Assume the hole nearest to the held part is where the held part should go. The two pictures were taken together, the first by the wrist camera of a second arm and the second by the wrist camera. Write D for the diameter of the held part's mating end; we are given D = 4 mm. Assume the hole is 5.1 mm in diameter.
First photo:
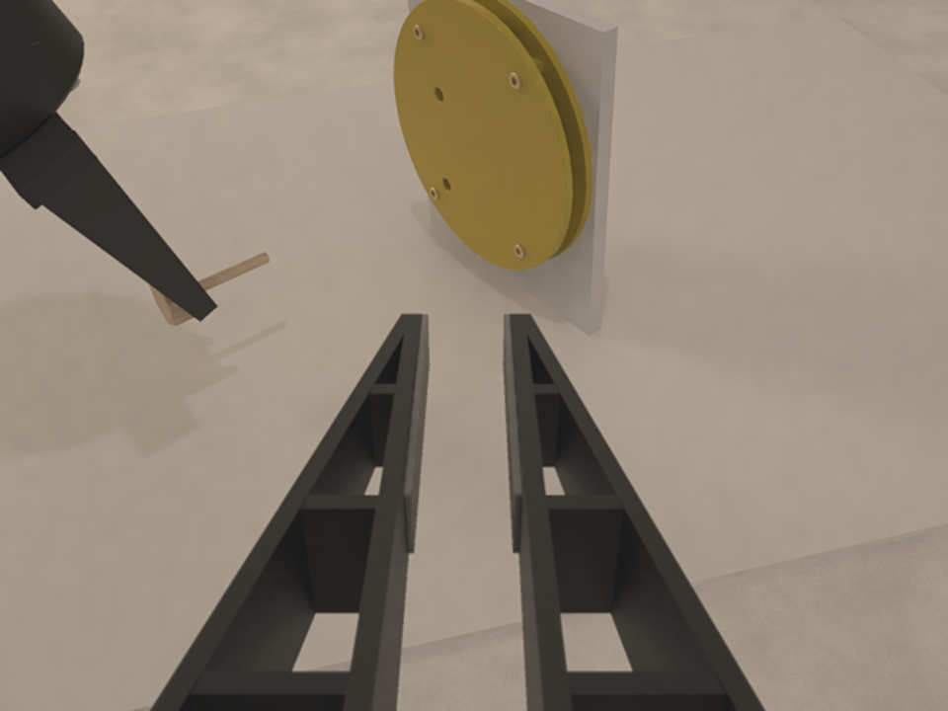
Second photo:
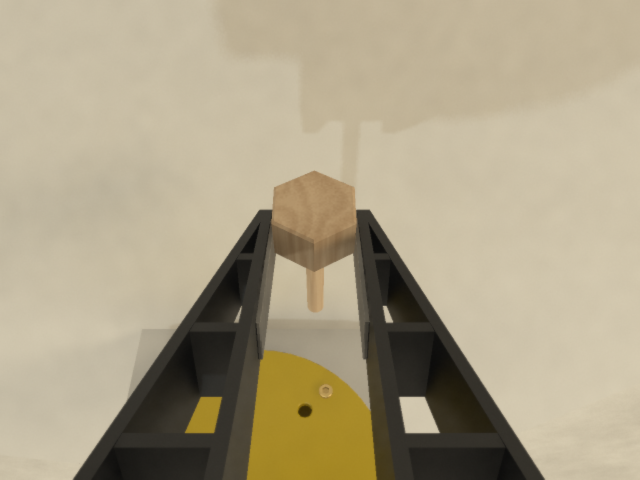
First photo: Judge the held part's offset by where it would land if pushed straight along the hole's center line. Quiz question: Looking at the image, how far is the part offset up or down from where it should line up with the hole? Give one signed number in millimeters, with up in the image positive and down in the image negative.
+2.8 mm

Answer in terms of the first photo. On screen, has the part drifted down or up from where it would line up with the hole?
Up

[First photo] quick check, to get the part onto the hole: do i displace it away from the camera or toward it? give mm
toward the camera, 3.4 mm

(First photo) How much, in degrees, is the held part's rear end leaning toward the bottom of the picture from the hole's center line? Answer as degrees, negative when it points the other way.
0

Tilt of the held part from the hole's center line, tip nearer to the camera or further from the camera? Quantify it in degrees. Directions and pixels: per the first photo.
0°
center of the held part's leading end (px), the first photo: (267, 256)
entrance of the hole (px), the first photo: (446, 184)
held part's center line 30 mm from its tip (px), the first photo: (188, 292)
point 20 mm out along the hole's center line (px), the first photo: (403, 204)
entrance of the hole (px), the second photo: (304, 409)
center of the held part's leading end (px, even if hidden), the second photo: (315, 306)
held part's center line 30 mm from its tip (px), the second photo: (314, 234)
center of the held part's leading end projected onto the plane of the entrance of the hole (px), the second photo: (316, 410)
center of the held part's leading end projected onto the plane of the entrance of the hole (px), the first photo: (439, 179)

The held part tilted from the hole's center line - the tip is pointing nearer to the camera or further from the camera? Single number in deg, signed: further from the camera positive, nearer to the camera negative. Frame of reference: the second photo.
0
